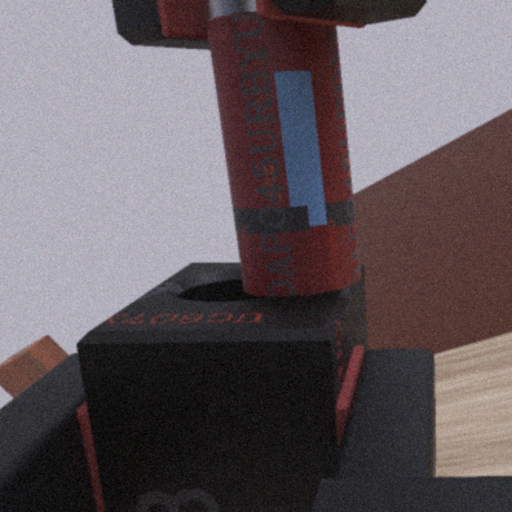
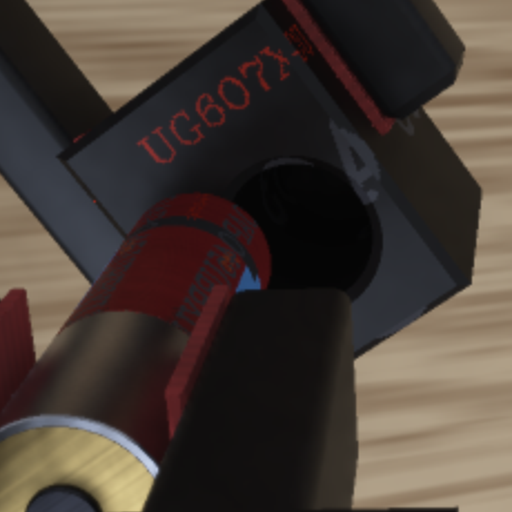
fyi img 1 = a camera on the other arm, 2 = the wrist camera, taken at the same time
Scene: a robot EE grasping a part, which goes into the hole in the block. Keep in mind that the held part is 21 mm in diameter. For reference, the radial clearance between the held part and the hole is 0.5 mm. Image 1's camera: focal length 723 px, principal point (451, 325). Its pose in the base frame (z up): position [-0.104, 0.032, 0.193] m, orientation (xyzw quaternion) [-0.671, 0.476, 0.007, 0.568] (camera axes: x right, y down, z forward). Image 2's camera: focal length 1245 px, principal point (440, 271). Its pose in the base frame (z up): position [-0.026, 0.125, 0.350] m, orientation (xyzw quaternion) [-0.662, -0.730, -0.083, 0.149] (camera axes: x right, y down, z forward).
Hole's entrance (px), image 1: (237, 283)
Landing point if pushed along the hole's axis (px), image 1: (303, 290)
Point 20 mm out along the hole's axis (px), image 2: (270, 288)
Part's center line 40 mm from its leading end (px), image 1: (275, 51)
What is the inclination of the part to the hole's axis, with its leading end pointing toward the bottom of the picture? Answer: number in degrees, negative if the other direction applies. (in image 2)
0
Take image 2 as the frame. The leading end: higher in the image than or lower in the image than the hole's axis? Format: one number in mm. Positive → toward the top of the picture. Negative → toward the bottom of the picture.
-3.3
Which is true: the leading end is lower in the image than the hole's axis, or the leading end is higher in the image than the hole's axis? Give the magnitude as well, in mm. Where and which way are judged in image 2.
Lower, 3.3 mm
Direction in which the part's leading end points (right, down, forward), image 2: [0.00, -0.35, 0.94]
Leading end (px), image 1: (303, 284)
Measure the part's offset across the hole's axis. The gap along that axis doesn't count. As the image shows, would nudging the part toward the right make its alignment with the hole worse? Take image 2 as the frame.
No
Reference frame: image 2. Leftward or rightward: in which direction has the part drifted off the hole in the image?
Leftward
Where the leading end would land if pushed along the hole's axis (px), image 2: (201, 258)
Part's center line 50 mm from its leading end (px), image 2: (117, 418)
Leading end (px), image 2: (199, 260)
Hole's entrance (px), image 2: (297, 238)
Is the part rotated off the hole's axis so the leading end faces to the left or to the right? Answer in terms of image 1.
Right
